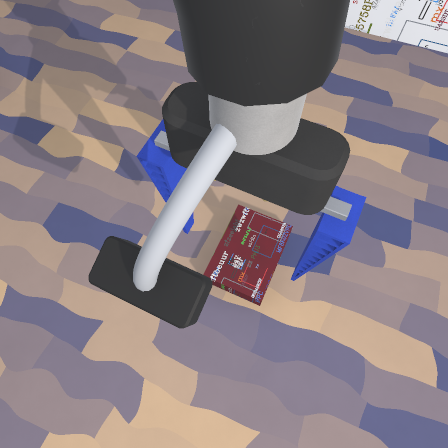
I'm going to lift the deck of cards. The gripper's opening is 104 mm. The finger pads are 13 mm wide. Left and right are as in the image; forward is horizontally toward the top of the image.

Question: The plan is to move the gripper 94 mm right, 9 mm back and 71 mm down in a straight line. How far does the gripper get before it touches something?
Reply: About 96 mm
